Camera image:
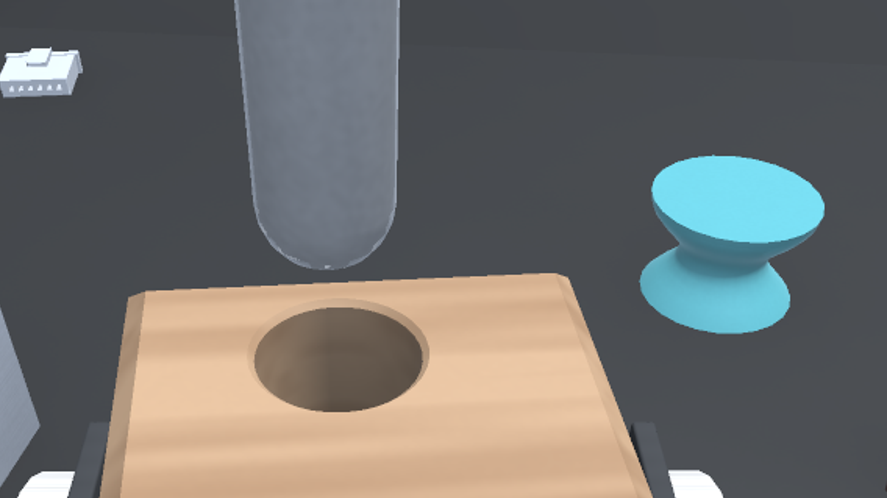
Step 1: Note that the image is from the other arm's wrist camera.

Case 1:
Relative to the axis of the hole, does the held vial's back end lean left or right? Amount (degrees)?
0.0°
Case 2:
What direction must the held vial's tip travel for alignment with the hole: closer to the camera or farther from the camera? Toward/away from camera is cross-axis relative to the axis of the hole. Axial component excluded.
farther
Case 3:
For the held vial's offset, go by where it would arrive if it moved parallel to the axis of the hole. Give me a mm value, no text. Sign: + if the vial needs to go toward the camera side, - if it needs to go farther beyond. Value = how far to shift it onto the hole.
-3
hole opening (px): (338, 351)
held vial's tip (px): (327, 257)
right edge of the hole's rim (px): (422, 349)
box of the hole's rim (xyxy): [254, 302, 422, 407]
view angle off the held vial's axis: 56.7°
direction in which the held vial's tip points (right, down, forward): [-0.02, 0.72, 0.70]
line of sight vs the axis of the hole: 51.6°
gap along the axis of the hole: 10 mm
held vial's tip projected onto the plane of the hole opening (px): (332, 376)
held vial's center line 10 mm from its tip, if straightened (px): (321, 104)
